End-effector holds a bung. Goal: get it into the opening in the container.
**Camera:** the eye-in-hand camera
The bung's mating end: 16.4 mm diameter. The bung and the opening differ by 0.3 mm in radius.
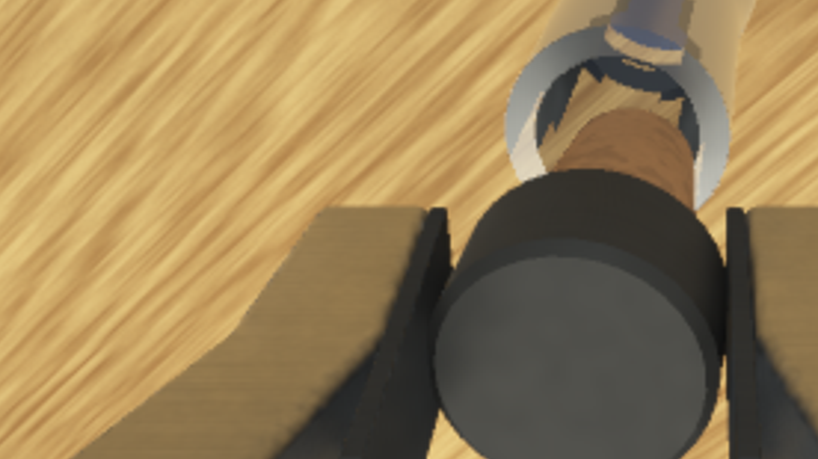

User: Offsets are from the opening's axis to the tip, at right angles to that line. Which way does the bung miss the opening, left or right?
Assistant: right
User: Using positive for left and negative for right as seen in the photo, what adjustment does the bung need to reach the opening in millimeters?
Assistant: +2.2 mm
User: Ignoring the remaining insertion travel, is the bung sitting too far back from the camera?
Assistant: Yes.
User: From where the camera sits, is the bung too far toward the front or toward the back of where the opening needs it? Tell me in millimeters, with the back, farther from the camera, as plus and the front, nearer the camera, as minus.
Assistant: +1.7 mm
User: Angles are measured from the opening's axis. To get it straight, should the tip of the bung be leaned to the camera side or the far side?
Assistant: Lean it 3° to the far side.
